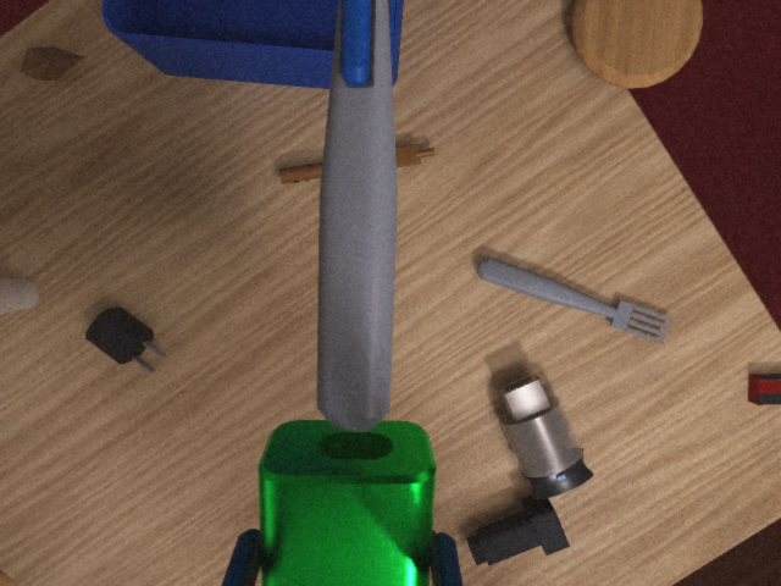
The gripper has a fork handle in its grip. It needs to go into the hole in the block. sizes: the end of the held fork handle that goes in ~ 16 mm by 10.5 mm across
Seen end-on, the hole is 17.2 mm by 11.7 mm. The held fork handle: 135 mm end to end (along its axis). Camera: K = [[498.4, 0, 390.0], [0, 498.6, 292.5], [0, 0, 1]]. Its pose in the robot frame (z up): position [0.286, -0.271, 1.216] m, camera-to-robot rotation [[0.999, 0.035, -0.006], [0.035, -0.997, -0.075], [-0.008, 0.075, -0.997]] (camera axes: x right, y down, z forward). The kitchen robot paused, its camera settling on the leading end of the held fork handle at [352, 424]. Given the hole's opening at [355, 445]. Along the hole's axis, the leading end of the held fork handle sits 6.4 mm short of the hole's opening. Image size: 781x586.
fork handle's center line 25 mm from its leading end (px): [355, 311]
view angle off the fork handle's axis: 66 deg
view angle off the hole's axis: 60 deg
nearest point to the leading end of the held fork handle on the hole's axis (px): [355, 419]
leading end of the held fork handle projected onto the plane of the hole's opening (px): [352, 451]
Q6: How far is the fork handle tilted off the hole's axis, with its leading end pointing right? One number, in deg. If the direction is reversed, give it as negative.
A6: 0
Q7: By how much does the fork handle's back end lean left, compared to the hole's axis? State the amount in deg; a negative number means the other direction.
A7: 0
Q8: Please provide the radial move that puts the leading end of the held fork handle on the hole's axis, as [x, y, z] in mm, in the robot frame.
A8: [0.5, 0.4, -2.6]
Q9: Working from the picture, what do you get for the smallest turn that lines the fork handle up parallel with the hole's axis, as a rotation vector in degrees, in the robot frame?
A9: [4, 0, 0]
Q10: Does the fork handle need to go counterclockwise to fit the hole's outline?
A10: Yes
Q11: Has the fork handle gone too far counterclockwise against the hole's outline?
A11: No
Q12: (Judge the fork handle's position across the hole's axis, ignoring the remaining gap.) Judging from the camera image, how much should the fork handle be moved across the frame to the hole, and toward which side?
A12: 1 mm toward the right
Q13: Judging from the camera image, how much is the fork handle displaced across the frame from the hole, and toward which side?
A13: 1 mm toward the left
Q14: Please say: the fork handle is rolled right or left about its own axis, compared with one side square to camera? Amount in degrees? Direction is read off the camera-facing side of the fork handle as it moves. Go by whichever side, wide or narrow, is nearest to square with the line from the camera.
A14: 19 deg left
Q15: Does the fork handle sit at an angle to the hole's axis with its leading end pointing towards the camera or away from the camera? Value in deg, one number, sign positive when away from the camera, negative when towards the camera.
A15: -4
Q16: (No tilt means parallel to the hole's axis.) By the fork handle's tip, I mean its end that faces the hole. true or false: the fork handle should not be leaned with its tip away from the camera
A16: false
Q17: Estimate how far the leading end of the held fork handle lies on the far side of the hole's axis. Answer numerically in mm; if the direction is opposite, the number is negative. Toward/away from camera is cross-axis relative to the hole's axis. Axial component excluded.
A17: -3
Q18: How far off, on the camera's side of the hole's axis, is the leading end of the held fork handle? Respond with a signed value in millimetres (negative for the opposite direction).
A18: +3
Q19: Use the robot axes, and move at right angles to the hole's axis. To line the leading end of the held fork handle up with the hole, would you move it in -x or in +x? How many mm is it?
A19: 0 mm
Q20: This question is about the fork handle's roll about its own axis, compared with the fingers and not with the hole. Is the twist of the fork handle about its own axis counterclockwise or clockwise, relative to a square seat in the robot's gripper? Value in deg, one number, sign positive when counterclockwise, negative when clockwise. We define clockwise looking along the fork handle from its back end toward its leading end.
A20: 0
